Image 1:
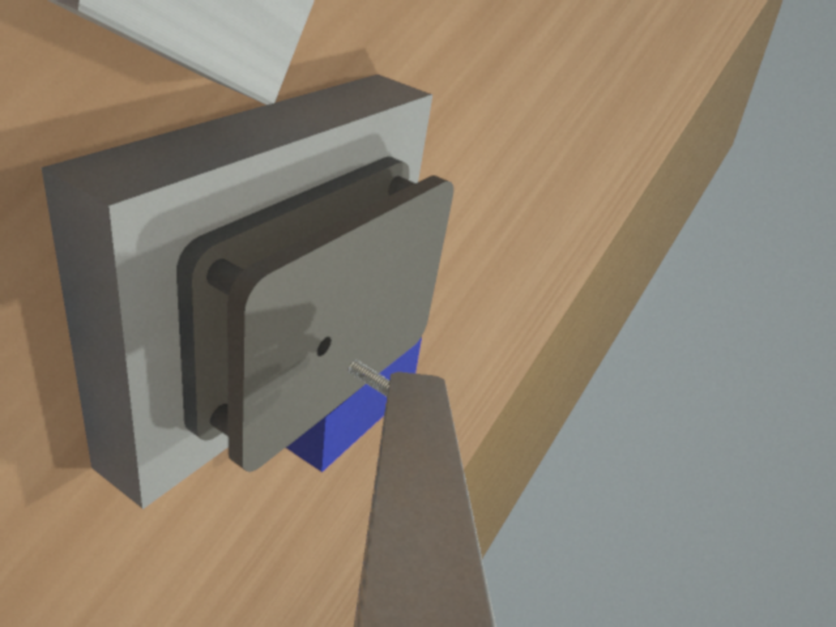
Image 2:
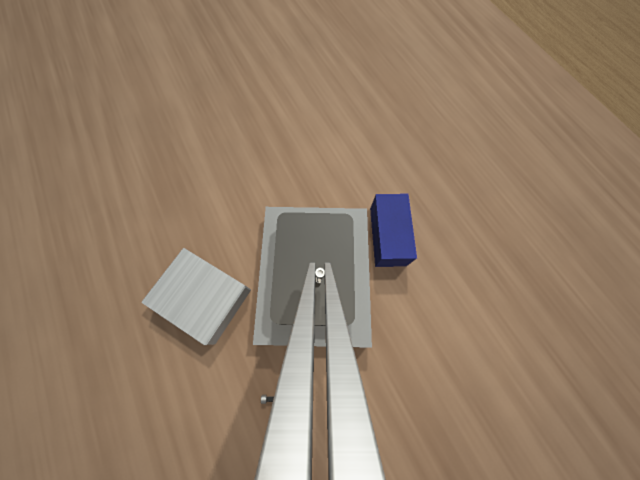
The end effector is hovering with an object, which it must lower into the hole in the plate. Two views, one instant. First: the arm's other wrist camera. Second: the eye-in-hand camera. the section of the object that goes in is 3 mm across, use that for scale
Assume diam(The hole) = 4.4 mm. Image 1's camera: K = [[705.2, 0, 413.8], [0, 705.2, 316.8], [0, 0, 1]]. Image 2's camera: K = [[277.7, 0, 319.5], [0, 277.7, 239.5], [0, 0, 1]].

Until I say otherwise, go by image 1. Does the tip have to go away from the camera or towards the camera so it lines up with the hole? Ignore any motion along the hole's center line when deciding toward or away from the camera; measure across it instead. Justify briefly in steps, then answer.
Tip at (352, 366), hole at (324, 346)
Gap along the axis ≈ 6.6 mm
Pushed straight in, it lands at (325, 350)
Its miss has a component of 3.3 px away from the camera
Scale that way ≈ 2.43 px/mm
Offset = 3.3 / 2.43 = 1.4 mm
So: Towards
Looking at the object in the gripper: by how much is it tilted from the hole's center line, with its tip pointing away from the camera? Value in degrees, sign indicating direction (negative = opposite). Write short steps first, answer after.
If it were straight, the object would be seen about 65° from end-on
It's seen about 66° from end-on
Its rear end leans 66 - 65 = 1° away from the camera, so its tip points towards the camera
So: -1
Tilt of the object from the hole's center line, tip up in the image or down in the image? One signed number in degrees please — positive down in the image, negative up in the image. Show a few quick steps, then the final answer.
Tip at (352, 366)
10 mm back along its center line: (394, 392)
If it were straight, that would be at (394, 390)
The difference has a component of 1.6 px down in the image
At about 5.45 px/mm, that's 1.6 / 5.45 = 0.3 mm
Its rear end leans asin(0.3 / 10) = 2° that way, so its tip points up in the image
So: -2
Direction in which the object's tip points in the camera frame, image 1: [-0.81, -0.46, 0.37]
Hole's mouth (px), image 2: (316, 283)
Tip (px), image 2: (318, 280)
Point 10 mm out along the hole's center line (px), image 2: (316, 280)
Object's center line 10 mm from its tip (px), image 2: (319, 276)
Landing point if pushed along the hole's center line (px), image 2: (318, 282)
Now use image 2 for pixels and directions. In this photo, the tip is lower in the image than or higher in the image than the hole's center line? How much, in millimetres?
0.6 mm higher
